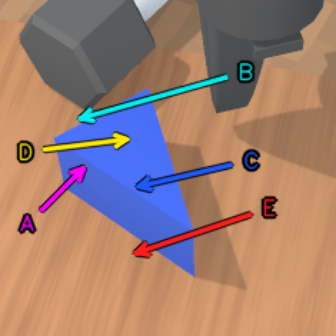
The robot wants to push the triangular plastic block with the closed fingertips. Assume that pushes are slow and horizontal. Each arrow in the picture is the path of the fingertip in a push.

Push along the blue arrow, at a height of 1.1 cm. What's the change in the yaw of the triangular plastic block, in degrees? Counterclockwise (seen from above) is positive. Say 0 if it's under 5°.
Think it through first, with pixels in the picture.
The push goes from (230, 164) to (138, 186).
In the picture, it goes mostly left.
The center of mass is at (133, 175). Projected to the push's height, it's at (134, 186).
The push's line passes through the center of mass.
Pushing left, through the center of mass, slides it with almost no turn.
Answer: 0
